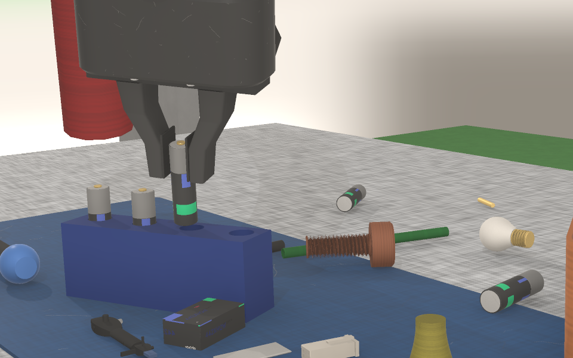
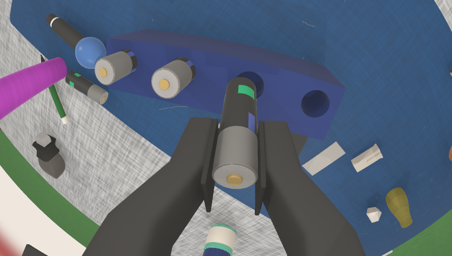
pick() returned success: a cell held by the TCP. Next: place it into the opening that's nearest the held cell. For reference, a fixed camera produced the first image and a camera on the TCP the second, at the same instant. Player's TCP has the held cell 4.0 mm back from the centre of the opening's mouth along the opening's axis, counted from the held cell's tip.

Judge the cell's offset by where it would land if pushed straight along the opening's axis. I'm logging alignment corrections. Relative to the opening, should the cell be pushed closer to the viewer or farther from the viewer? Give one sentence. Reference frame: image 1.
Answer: It should be pushed closer to the viewer.
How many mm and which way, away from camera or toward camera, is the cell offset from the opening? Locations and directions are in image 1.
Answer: 1 mm away from the camera.
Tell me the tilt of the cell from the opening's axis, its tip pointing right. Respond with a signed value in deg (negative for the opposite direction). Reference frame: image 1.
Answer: 0
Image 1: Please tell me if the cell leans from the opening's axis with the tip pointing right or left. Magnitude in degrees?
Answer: 0°
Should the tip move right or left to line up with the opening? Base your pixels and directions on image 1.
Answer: Right
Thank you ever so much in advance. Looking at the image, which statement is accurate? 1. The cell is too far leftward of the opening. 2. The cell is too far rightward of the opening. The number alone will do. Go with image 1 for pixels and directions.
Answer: 1
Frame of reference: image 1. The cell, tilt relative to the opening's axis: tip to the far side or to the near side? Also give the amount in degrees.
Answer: Far side, 13°
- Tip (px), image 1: [185, 221]
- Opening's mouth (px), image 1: [191, 227]
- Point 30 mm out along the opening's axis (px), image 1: [189, 178]
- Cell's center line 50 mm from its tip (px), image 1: [181, 143]
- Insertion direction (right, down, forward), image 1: [0.04, 0.98, 0.18]
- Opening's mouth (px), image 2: [248, 86]
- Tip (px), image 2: [241, 89]
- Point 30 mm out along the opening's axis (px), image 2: [241, 112]
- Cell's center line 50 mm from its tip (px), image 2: [234, 178]
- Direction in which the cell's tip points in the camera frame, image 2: [0.09, -0.67, 0.73]
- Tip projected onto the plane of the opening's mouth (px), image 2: [242, 86]
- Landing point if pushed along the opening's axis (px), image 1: [186, 227]
